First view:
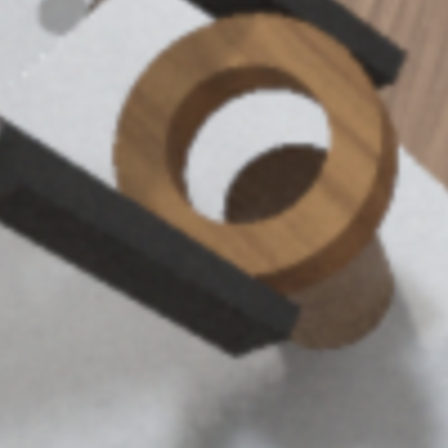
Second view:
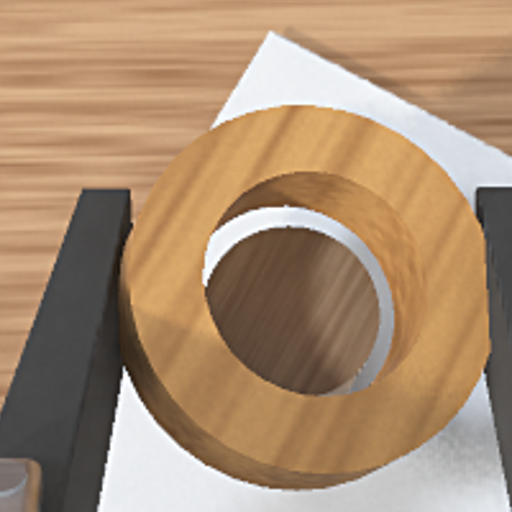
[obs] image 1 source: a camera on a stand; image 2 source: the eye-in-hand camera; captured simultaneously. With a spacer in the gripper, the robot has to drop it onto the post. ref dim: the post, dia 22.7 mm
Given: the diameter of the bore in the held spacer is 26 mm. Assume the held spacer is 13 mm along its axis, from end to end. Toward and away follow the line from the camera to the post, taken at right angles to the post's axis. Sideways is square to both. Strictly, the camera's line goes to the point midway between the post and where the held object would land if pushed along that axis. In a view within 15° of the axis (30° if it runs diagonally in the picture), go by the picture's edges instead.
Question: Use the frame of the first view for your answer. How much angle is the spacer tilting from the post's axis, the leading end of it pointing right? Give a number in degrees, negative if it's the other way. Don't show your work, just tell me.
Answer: 6

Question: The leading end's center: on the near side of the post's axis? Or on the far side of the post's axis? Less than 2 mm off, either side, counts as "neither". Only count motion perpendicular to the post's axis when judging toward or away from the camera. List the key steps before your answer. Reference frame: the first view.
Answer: The first view: leading end at (267, 169), post at (293, 207)
The second view: leading end at (290, 309), post at (291, 310)
Let g be the gap along the axis, d the offset away from the first view's camera, and s the offset to the right in the first view
s ≈ -1.5 mm
In the first view it looks 7.1 mm out along the axis: 0.44 g + 0.9 d = 7.1
In the second view it looks 0.0 mm out along the axis: 0.29 g - 0.82 d + 0.49 s = 0.0
Solving: g = 10.4 mm, d = 2.8 mm
Answer: far side

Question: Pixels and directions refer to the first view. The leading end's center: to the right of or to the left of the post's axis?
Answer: left

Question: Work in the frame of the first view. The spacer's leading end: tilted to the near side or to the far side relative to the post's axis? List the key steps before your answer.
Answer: If it were straight, the spacer would be seen about 27° from end-on
It's seen about 22° from end-on
Its top leans 27 - 22 = 5° to the near side, so its leading end points to the far side
Answer: far side

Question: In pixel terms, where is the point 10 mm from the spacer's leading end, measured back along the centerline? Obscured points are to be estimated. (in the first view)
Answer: (251, 149)

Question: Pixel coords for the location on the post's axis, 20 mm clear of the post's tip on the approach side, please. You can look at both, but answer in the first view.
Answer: (271, 154)

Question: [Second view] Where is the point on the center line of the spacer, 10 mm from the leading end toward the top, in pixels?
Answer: (310, 288)

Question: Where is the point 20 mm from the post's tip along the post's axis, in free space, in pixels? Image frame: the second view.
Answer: (308, 262)

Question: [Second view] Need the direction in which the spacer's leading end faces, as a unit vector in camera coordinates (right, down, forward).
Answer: [-0.23, 0.37, 0.90]

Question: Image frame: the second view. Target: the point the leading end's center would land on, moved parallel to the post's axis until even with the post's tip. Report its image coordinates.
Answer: (282, 332)

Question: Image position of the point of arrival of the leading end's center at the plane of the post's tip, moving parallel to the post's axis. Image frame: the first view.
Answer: (278, 196)
